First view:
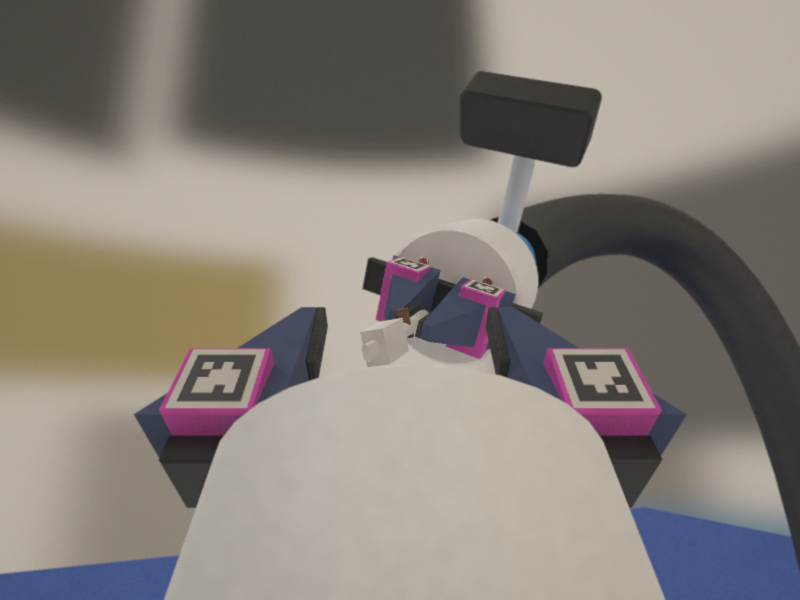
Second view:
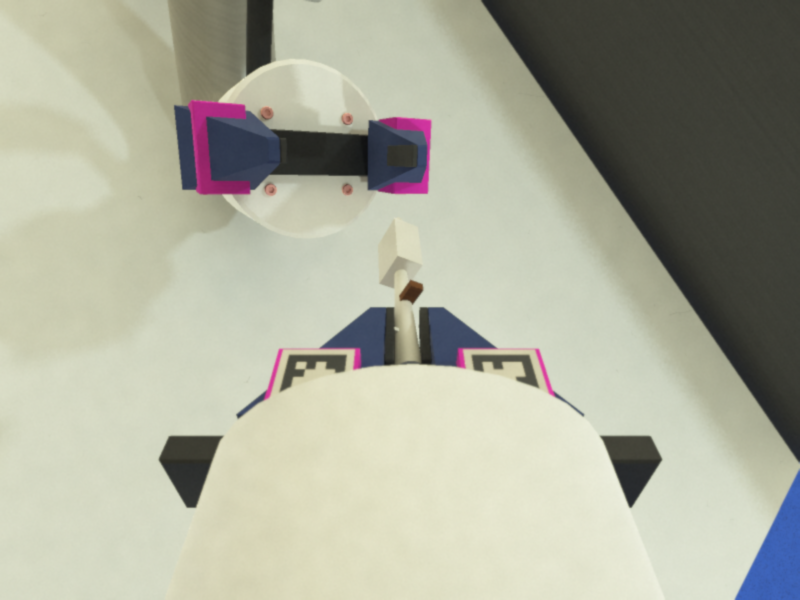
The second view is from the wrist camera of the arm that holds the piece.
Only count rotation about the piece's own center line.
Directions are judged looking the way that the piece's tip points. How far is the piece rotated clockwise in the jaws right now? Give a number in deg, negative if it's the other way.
28
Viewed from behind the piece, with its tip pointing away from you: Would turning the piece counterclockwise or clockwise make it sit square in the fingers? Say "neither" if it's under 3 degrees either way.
counterclockwise
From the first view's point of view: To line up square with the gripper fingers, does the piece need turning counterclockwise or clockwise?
clockwise
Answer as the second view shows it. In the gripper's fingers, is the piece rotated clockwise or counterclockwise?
clockwise
